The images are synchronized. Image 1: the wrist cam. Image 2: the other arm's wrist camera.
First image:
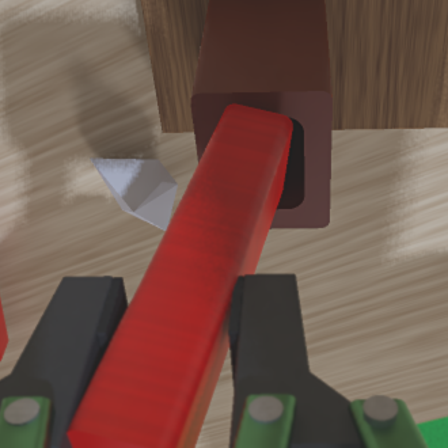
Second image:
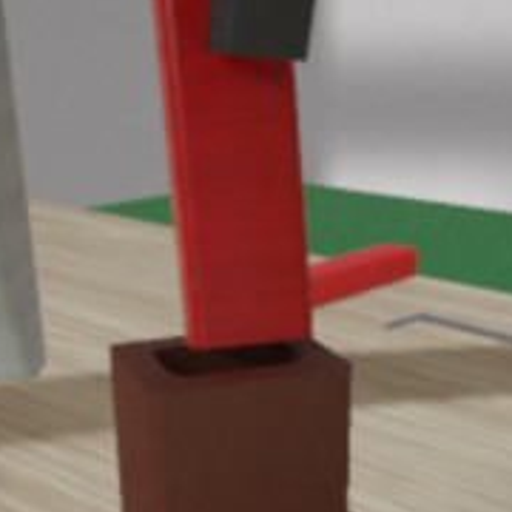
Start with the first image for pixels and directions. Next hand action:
Swing the grasped part's rear end 11° right, pivoting on its leading end. Turn it 9° counterclockwise, as seen from its rear end. Move the grasped part 2.5 mm right and 4.8 mm away from the camera. Then guide it straight in.
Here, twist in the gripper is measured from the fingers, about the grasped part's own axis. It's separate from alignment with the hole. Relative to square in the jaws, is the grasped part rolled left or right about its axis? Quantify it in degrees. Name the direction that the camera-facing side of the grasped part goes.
9° right
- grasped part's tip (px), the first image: [254, 152]
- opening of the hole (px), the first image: [264, 165]
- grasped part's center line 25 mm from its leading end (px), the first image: [226, 222]
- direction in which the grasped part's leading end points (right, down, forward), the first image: [0.20, -0.70, 0.69]
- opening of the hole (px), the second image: [227, 355]
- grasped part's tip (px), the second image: [248, 339]
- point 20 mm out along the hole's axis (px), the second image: [224, 245]
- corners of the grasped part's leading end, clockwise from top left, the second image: [183, 341], [297, 329], [316, 336], [195, 349]
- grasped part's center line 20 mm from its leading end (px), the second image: [239, 228]
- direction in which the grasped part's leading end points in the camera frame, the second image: [0.08, 0.97, 0.23]
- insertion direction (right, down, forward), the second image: [0.01, 0.91, 0.41]
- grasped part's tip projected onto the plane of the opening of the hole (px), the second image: [248, 348]
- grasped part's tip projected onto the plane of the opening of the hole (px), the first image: [254, 147]
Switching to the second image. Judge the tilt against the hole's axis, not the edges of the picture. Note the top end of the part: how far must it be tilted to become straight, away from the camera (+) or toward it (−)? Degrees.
-11°
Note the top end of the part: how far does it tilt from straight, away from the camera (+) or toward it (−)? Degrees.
11°
